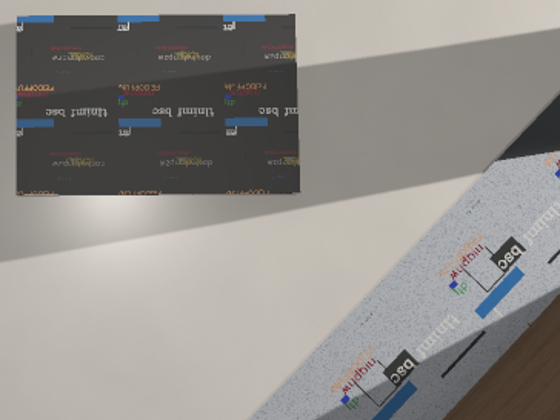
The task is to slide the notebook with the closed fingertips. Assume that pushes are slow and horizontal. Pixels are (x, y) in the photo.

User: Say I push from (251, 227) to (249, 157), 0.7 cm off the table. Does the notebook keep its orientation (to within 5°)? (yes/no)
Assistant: no
